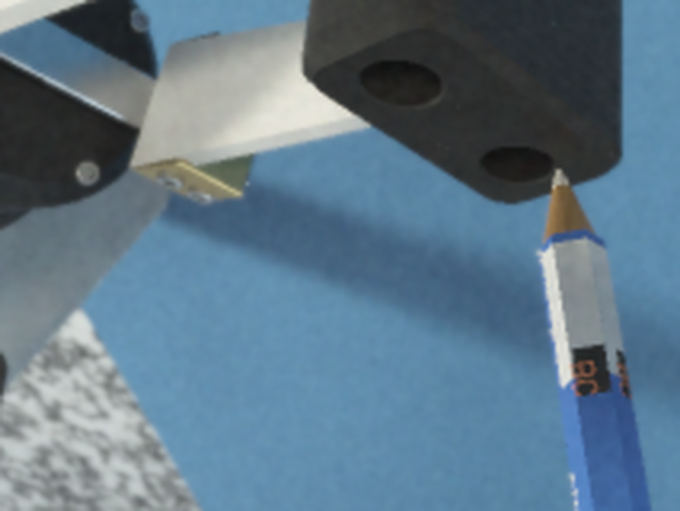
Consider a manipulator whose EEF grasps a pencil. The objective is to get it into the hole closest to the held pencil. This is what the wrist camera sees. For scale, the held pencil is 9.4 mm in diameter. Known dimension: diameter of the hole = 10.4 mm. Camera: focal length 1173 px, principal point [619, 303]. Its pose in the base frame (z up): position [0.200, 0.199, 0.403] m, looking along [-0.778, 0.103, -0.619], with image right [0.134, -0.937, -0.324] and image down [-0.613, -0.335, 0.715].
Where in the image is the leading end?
[558, 171]

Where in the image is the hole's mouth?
[517, 166]

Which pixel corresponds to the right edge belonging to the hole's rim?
[553, 168]

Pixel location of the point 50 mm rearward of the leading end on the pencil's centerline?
[612, 503]

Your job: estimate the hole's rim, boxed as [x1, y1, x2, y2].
[481, 148, 553, 184]

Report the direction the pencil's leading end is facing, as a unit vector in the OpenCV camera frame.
[-0.16, -0.88, 0.44]

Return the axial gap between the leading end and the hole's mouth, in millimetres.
0.2 mm

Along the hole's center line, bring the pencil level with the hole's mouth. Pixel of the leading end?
[558, 170]

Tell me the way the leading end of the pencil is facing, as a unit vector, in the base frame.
[0.18, 0.49, -0.85]

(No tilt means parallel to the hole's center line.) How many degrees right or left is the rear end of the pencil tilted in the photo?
9° right.

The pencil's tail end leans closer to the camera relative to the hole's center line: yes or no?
Yes

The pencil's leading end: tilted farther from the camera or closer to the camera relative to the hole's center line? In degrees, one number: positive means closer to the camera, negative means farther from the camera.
-4

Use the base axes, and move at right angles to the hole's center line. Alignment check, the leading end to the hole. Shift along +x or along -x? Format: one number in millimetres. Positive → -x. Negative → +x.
-0.1

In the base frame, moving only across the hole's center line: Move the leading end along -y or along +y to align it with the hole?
+y
